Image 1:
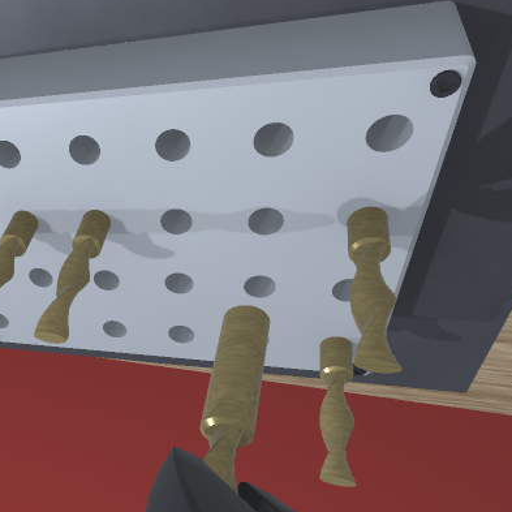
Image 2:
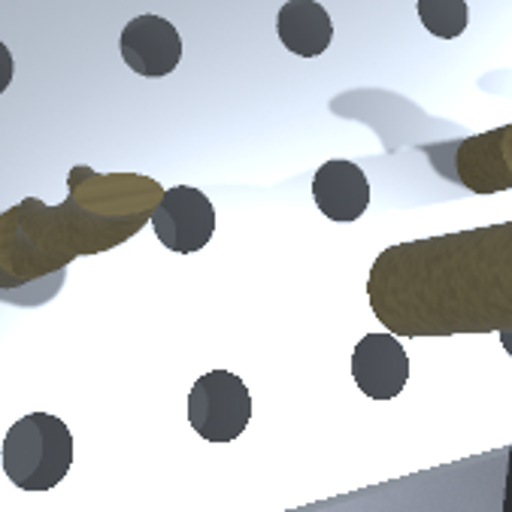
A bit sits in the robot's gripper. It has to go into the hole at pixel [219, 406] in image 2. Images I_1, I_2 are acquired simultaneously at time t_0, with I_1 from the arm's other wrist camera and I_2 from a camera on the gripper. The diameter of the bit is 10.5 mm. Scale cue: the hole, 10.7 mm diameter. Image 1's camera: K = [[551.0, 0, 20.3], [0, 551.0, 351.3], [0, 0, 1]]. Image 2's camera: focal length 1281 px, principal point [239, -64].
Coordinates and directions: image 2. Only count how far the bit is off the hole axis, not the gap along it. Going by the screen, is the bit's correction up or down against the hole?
The correction is down on the screen.

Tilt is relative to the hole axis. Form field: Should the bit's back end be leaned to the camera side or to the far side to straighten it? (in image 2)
The back end should be leaned 2° to the camera side.

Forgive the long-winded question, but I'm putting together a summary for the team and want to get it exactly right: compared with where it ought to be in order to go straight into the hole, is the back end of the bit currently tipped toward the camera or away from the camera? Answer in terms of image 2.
Away

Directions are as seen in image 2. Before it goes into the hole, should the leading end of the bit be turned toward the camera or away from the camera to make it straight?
away
